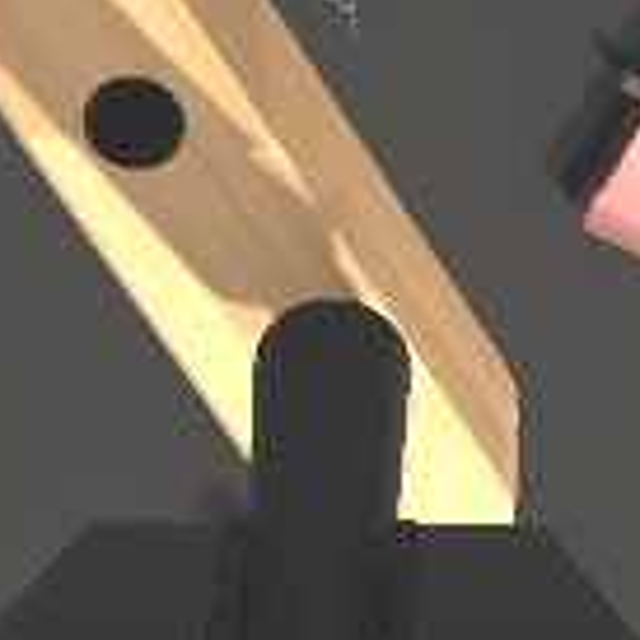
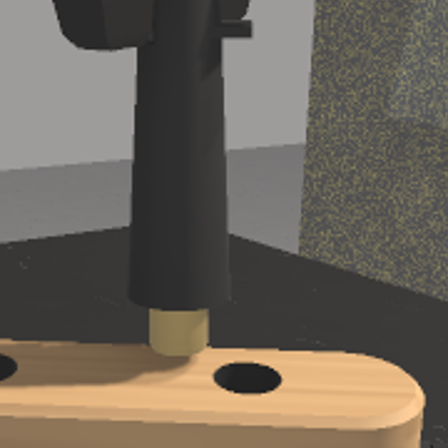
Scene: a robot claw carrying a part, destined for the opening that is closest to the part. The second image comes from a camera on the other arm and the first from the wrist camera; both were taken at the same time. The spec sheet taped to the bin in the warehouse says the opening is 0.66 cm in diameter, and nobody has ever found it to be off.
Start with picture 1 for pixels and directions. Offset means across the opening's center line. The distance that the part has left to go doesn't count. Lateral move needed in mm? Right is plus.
1 mm
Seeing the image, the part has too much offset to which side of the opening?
The left
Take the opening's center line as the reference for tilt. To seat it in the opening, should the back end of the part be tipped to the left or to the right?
left
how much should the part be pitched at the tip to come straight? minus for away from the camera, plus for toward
+4.2°
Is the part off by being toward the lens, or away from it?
Toward the lens, 8 mm.
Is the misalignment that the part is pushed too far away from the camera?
No
